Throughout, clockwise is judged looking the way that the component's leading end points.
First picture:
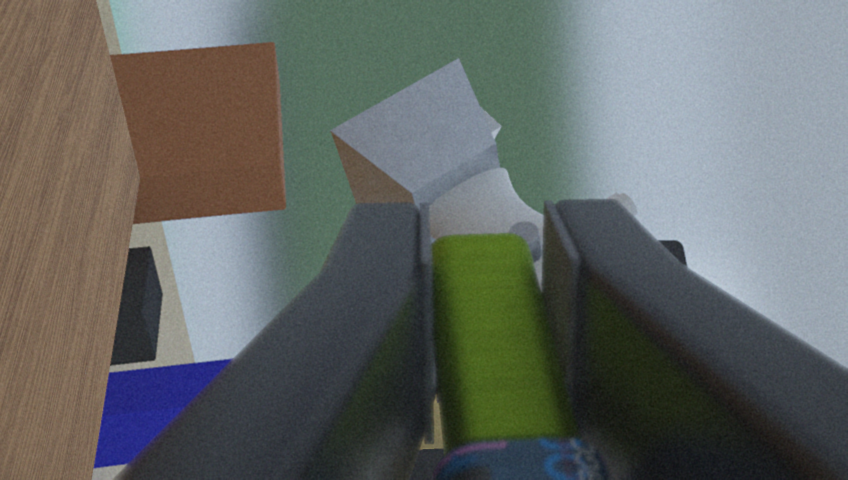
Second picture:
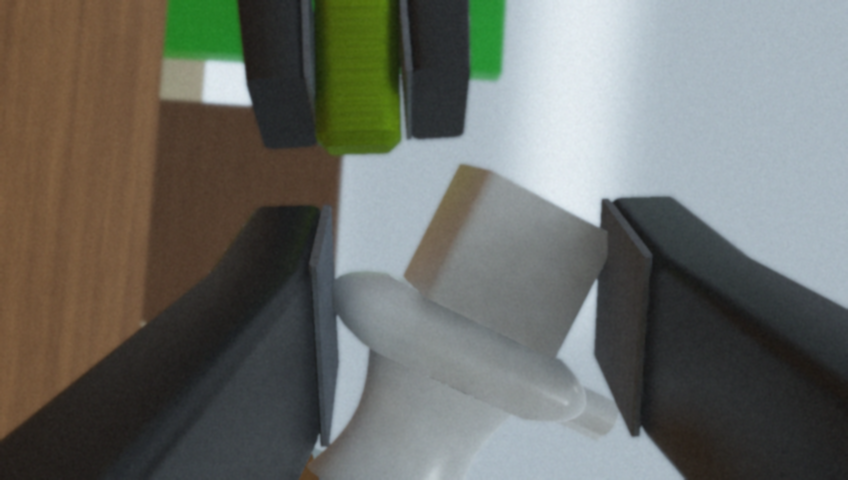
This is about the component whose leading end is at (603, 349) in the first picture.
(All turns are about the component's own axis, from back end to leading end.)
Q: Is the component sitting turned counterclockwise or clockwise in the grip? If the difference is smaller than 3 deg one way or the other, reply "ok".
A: clockwise
